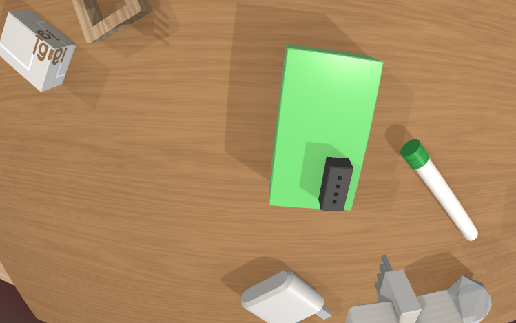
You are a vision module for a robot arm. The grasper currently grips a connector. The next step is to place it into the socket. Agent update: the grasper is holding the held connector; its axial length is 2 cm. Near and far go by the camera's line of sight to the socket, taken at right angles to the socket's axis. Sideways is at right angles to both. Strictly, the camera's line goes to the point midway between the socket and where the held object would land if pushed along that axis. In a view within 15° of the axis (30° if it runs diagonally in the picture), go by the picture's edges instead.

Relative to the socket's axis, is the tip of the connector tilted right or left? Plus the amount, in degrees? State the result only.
0°

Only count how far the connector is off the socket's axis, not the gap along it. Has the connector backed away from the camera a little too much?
Yes

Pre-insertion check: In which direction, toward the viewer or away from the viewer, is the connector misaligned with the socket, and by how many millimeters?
Away from the viewer, 2.0 mm

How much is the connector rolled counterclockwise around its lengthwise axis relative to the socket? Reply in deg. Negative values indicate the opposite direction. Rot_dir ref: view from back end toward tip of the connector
6

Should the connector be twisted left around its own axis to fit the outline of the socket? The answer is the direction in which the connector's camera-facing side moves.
No
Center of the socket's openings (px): (337, 190)
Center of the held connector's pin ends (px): (379, 270)
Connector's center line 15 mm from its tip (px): (396, 313)
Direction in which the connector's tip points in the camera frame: [-0.07, -0.30, 0.95]
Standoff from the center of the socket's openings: 41.7 mm
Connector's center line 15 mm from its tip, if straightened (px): (396, 313)
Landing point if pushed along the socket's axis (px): (348, 190)
